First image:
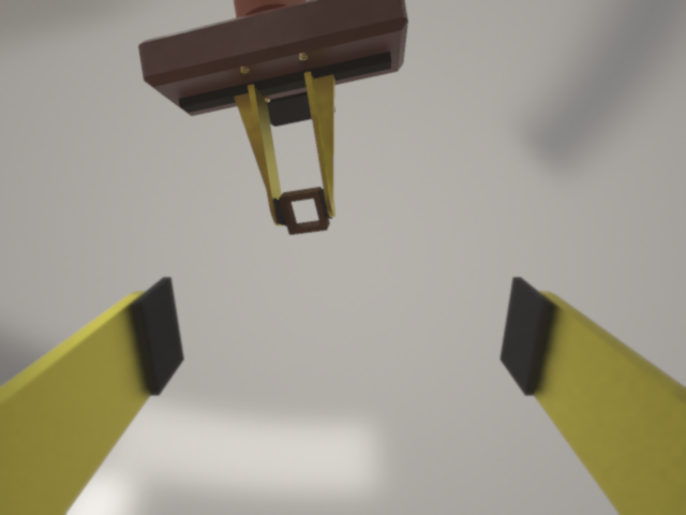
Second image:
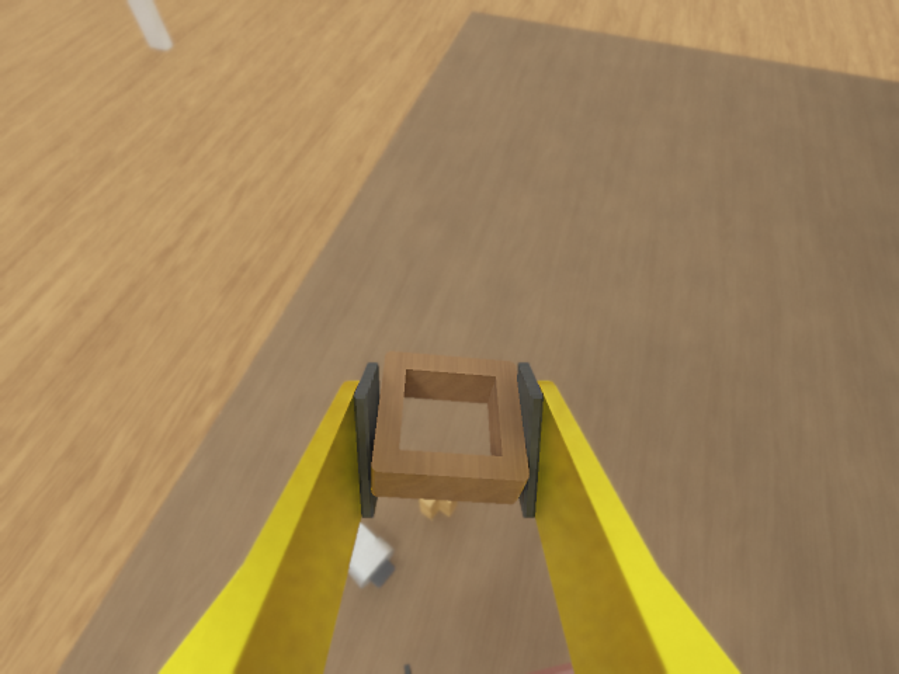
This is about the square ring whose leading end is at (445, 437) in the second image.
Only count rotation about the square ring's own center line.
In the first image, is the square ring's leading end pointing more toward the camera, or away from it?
toward
